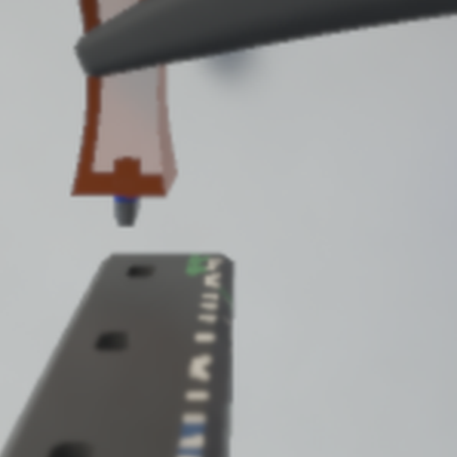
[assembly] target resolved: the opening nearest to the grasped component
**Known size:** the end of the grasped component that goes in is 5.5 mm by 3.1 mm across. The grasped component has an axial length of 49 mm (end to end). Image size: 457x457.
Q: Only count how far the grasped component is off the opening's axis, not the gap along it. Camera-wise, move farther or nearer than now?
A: Nearer

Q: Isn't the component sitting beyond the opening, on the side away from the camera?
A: Yes

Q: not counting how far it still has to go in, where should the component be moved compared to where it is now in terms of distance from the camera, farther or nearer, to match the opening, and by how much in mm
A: nearer, 6.5 mm

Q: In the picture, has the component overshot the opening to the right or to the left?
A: It has overshot to the left.

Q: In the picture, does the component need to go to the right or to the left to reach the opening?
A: It needs to go to the right.
